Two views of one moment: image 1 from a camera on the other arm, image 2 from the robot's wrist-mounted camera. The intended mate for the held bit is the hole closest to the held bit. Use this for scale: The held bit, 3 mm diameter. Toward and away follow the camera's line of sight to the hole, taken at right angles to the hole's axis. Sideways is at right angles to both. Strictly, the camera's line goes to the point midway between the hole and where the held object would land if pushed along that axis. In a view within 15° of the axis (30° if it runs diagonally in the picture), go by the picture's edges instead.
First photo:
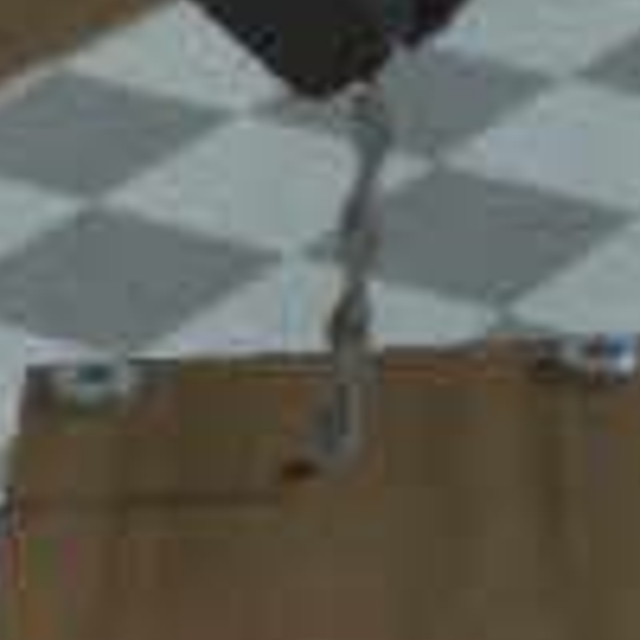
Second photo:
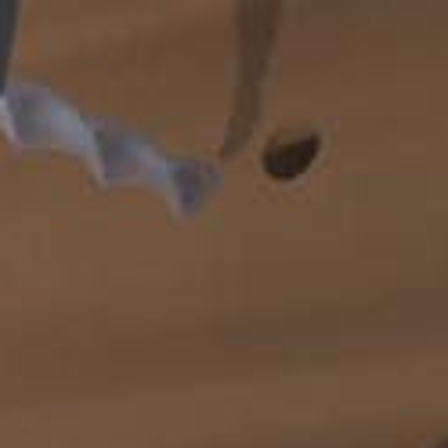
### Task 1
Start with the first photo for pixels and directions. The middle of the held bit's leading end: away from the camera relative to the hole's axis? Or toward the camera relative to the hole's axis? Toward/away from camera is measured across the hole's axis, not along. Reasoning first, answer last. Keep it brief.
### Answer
The first photo: leading end at [335, 453], hole at [293, 471]
The second photo: leading end at [200, 194], hole at [290, 149]
Let g be the gap along the axis, d the offset away from the first photo's camera, and s the offset to the right in the first photo
s ≈ 3.0 mm
In the first photo it looks 1.0 mm out along the axis: 0.87 g + 0.49 d = 1.0
In the second photo it looks 2.3 mm out along the axis: 0.65 g - 0.55 d - 0.53 s = 2.3
Solving: g = 3.1 mm, d = -3.4 mm
Answer: toward
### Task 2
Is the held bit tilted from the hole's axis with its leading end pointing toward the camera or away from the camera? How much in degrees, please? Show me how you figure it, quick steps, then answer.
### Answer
If it were straight, the held bit would be seen about 61° from end-on
It's seen about 63° from end-on
Its rear end leans 63 - 61 = 2° away from the camera, so its leading end points toward the camera
Answer: toward, 2°
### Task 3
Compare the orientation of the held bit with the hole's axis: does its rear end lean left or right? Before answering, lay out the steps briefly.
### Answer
Leading end at [335, 453]
20 mm back along its center line: [366, 182]
If it were straight, that would be at [311, 186]
The difference has a component of 56.1 px right
At about 15.46 px/mm, that's 56.1 / 15.46 = 3.6 mm
Its rear end leans asin(3.6 / 20) = 10° that way, so its leading end points left
Answer: right
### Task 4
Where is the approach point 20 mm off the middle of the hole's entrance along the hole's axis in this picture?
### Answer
[267, 210]
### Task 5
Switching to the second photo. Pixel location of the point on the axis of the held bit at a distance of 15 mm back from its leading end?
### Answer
[42, 123]
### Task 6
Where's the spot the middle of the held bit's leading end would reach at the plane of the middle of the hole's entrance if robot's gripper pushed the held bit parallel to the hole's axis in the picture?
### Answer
[230, 217]
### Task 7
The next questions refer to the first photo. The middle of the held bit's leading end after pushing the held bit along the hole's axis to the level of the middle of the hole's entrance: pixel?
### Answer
[338, 492]
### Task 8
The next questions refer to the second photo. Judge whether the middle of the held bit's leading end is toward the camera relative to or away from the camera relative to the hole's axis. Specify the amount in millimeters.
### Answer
away, 0.5 mm
